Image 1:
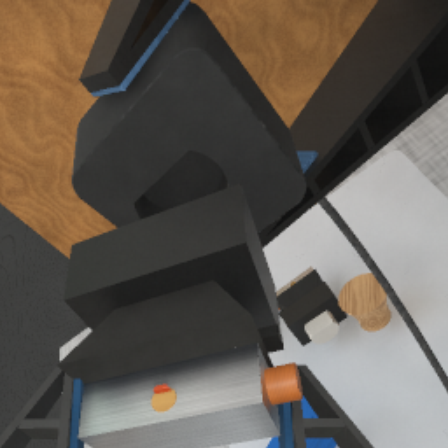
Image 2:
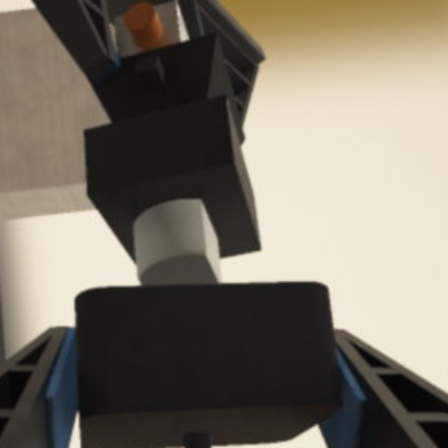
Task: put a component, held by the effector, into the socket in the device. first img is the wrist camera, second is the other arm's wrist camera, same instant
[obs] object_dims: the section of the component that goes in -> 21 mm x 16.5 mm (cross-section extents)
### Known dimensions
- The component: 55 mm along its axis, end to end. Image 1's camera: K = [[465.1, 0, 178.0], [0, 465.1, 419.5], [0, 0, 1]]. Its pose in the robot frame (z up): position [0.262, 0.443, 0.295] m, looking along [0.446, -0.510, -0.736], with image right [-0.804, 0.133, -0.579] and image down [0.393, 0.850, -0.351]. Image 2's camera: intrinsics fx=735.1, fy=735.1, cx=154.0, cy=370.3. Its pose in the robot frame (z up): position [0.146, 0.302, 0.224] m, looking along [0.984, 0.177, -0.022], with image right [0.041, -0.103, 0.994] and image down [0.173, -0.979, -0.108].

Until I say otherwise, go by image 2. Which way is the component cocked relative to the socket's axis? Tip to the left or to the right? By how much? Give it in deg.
1.1 degrees right

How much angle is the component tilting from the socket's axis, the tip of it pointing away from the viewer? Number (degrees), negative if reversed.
-4.4

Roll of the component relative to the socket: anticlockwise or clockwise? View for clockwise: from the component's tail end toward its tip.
Clockwise

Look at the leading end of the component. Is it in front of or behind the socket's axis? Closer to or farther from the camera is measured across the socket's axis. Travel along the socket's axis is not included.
Behind

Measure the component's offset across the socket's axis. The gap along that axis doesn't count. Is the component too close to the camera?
No.
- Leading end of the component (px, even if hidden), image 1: [178, 228]
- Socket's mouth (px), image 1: [181, 197]
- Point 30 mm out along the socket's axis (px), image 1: [188, 283]
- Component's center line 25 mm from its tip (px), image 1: [178, 311]
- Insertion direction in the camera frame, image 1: [-0.05, -0.86, 0.50]
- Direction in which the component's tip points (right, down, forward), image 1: [0.00, -0.89, 0.45]
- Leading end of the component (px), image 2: [187, 276]
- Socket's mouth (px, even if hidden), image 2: [188, 327]
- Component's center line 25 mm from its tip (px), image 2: [177, 174]
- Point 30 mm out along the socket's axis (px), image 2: [178, 193]
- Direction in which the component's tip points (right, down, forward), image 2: [0.08, 0.94, -0.32]
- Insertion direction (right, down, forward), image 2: [0.06, 0.97, -0.25]
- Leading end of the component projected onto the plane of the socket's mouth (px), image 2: [191, 328]
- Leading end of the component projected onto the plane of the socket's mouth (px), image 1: [176, 198]

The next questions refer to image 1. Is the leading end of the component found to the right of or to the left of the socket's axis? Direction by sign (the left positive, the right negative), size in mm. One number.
1.2

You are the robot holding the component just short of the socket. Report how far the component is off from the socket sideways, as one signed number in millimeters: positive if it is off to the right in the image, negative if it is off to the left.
-1.2 mm

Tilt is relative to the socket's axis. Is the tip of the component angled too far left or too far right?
Too far right
